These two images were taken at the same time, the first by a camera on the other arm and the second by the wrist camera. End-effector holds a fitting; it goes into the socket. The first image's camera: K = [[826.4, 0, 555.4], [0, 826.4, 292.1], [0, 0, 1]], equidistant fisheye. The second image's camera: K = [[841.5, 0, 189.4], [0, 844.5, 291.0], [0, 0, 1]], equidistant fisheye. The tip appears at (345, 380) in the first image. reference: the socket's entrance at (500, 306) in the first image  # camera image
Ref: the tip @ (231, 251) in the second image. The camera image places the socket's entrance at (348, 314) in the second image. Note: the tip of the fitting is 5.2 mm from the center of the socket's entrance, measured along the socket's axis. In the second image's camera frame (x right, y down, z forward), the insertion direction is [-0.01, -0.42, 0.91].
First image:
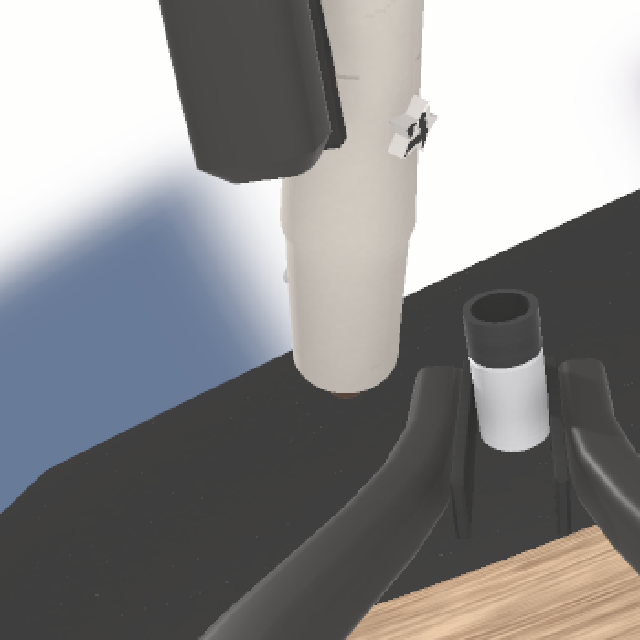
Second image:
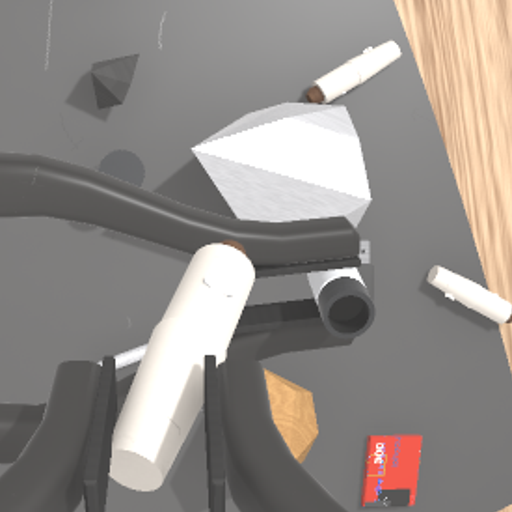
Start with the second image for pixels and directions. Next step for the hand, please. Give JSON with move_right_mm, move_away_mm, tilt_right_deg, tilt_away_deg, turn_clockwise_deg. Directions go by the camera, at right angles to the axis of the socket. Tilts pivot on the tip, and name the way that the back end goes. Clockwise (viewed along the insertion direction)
{"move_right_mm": 19.3, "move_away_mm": 24.2, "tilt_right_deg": 23, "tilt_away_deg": -10, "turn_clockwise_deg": 0}
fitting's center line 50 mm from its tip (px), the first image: (358, 21)
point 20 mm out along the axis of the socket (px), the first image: (485, 182)
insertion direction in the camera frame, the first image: [0.07, 0.88, 0.47]
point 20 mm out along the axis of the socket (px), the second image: (367, 360)
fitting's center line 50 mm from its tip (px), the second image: (145, 441)
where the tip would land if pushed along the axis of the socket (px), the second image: (230, 241)
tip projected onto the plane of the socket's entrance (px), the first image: (353, 413)
